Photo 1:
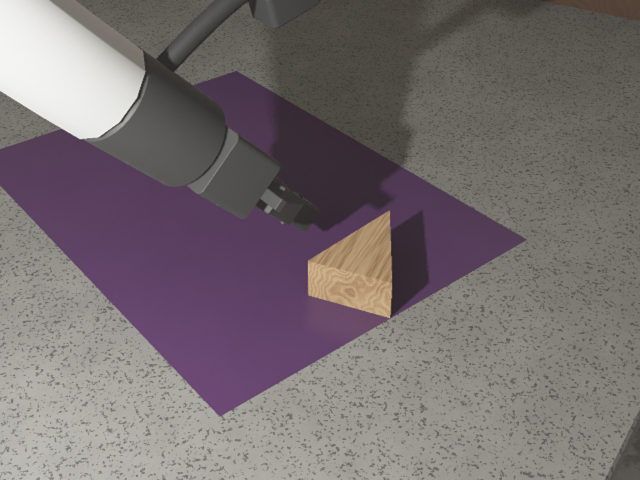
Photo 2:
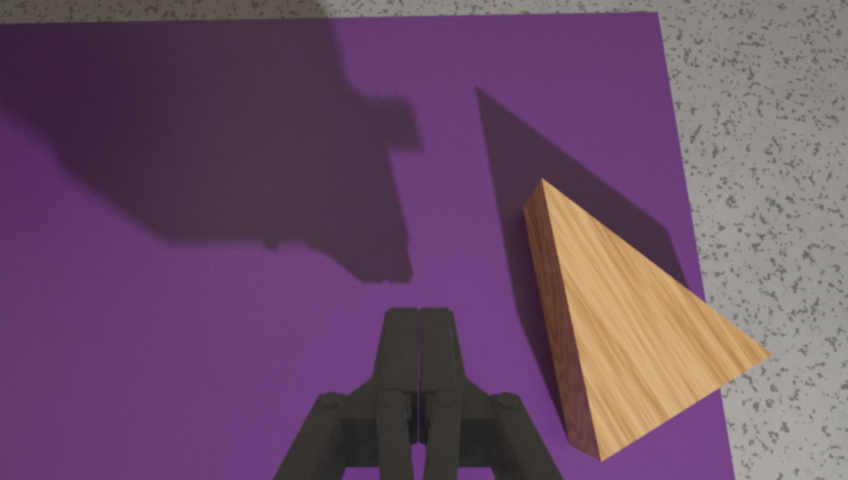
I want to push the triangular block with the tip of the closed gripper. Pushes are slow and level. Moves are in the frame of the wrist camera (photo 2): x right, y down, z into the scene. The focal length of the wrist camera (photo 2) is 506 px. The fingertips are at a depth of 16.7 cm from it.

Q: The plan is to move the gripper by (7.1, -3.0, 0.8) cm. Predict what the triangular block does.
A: It slides, and turns clockwise by about 25° (seen from above).
